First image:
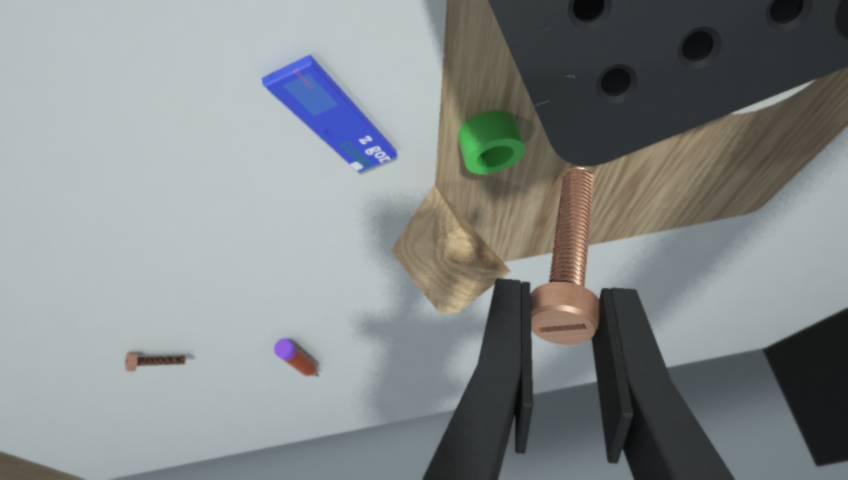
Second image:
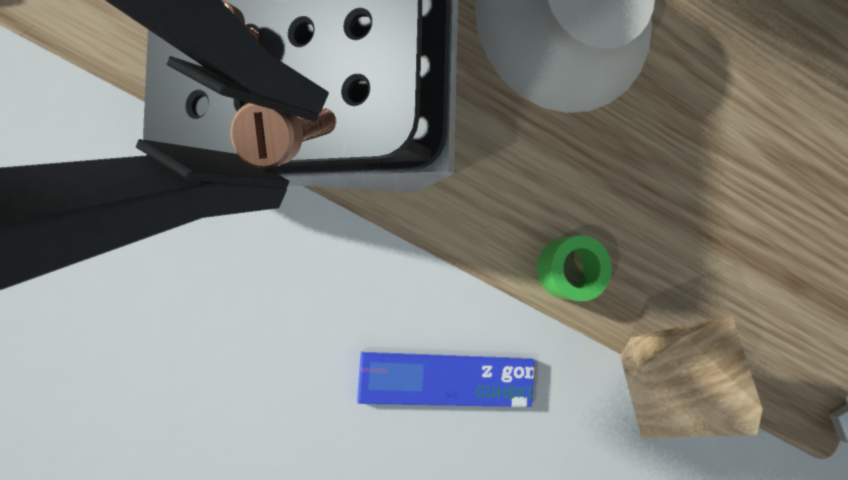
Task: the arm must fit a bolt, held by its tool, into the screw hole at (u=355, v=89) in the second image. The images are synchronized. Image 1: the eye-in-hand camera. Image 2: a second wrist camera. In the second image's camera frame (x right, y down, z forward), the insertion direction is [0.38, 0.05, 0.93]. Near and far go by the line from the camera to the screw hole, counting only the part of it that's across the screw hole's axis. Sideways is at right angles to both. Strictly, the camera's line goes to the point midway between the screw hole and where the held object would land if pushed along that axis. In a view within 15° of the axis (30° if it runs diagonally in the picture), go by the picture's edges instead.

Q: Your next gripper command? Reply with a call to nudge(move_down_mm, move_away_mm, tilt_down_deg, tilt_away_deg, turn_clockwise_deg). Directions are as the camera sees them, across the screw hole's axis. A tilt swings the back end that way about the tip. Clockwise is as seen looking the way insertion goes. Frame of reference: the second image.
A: nudge(-9.9, 10.7, -10, 19, 0)
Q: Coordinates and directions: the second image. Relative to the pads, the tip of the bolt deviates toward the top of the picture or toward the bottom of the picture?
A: up
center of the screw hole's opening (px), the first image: (616, 84)
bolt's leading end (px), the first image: (578, 177)
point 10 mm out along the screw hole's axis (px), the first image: (626, 100)
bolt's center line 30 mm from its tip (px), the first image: (563, 307)
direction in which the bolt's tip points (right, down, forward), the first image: [0.23, -0.77, 0.60]
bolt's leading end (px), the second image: (324, 121)
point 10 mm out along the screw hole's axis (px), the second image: (336, 78)
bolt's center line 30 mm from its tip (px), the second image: (269, 133)
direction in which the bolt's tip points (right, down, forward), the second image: [0.17, -0.25, 0.95]
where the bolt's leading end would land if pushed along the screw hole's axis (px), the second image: (371, 141)
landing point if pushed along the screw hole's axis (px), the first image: (563, 130)
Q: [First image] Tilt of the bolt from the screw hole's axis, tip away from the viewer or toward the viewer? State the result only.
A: toward
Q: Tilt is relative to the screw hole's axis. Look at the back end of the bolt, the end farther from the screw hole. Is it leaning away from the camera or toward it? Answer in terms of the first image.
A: Away
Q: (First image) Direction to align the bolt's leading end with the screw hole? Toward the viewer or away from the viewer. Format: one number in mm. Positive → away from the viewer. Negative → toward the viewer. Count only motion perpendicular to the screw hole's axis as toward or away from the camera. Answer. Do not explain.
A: -4.4
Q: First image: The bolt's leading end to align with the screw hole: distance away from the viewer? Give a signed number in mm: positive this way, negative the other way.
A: -4.4
